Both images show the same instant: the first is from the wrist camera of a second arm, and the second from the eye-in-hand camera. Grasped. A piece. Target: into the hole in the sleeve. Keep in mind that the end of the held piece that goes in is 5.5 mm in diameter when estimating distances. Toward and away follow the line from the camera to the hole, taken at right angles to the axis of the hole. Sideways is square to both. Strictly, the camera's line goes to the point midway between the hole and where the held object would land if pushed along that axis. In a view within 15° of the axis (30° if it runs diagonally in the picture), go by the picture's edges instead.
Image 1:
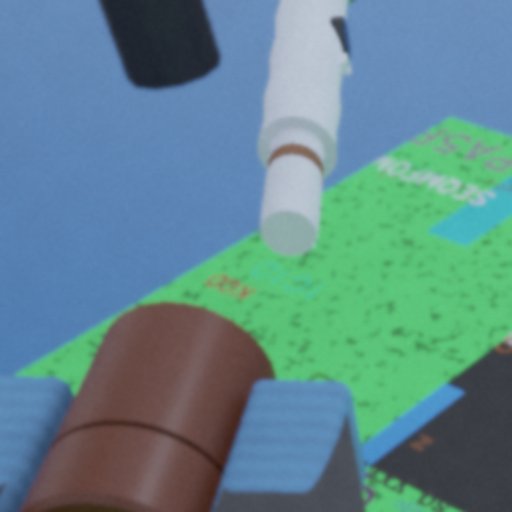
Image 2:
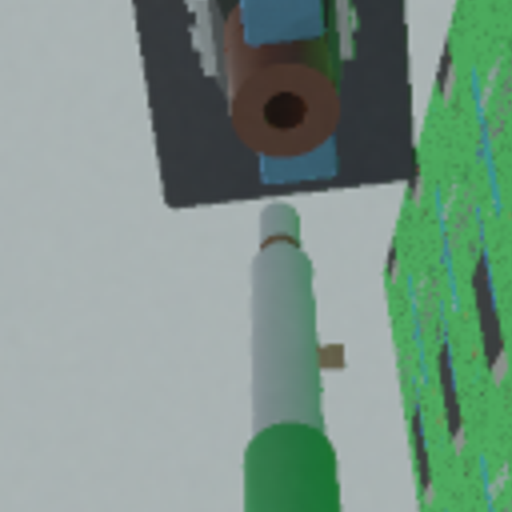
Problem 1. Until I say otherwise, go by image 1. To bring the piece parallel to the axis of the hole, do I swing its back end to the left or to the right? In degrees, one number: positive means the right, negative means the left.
7.4

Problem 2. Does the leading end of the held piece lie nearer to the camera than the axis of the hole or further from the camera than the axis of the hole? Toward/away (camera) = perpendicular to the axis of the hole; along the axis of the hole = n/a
Nearer

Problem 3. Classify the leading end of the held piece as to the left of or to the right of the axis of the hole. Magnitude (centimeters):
0.39 cm right
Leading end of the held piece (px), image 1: (288, 233)
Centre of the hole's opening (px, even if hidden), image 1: (189, 373)
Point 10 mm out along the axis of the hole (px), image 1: (215, 306)
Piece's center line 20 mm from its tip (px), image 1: (300, 122)
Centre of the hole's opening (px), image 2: (285, 111)
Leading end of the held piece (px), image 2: (278, 219)
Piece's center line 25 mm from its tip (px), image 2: (283, 315)
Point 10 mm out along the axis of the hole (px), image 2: (291, 148)
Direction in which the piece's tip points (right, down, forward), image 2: [-0.01, -0.39, 0.92]
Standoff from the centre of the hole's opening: 1.80 cm
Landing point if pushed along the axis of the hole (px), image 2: (269, 149)
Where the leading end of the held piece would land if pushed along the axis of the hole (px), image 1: (248, 348)

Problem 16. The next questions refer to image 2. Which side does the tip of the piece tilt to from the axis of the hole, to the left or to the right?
Right

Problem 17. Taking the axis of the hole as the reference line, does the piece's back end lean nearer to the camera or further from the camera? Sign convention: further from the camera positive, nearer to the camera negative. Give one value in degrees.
-7.2
